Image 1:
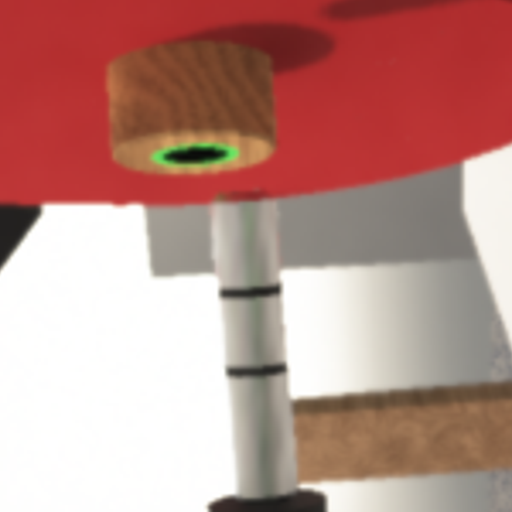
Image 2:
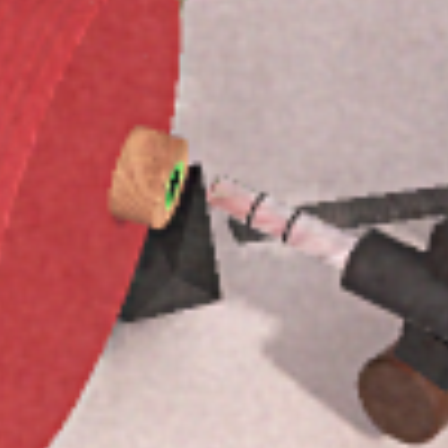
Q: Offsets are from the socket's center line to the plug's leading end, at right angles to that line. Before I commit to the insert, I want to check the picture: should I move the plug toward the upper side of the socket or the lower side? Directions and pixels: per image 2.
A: Move it toward the lower side in the picture.
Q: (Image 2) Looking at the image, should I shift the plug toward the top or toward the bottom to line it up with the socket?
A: Shift it toward the bottom of the image.
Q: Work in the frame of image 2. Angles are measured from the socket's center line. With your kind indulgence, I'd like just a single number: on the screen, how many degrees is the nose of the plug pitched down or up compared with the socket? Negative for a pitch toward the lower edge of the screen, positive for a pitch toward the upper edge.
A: +9°
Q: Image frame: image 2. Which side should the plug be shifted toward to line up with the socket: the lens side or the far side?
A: the lens side
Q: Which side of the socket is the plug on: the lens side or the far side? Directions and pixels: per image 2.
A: the far side
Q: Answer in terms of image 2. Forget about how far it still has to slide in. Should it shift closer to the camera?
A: Yes
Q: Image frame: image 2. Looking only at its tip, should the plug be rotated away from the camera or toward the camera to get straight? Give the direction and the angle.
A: Toward the camera, 10°
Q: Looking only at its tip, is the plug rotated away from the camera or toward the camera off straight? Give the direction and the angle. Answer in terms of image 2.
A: Away from the camera, 10°
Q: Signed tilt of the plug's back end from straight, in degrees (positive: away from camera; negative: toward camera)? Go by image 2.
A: -10°
